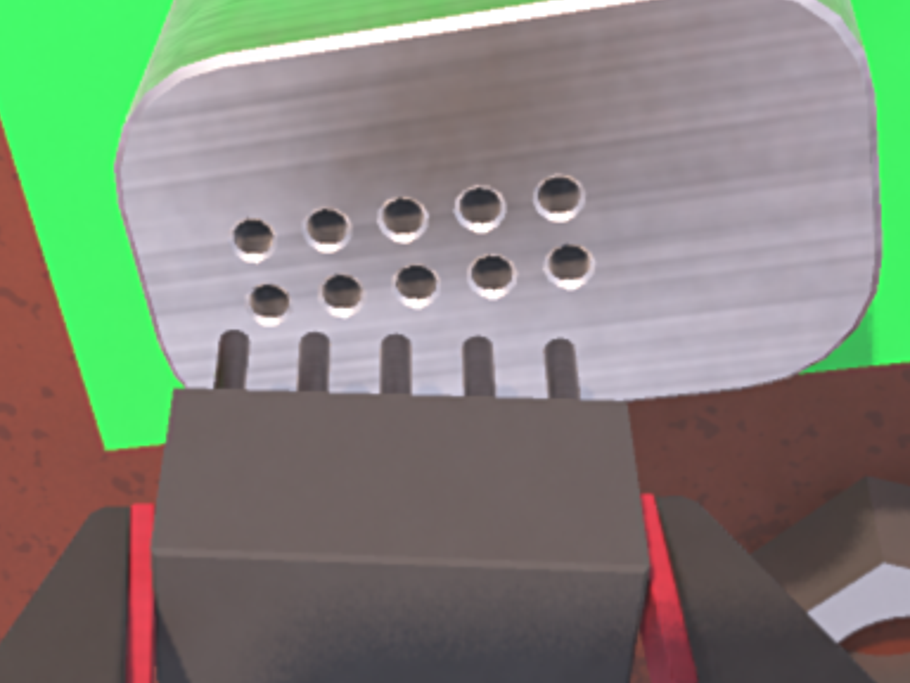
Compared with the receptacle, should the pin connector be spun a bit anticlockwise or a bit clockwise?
anticlockwise
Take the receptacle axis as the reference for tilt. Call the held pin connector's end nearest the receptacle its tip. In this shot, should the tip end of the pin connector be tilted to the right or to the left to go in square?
It should be tilted to the right.
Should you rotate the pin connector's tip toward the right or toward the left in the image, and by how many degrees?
Toward the right, 4°
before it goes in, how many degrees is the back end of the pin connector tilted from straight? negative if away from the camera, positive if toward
-4°
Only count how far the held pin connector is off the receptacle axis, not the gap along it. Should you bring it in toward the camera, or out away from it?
In toward the camera
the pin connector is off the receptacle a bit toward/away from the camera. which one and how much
away, 3.9 mm
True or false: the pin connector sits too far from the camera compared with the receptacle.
True
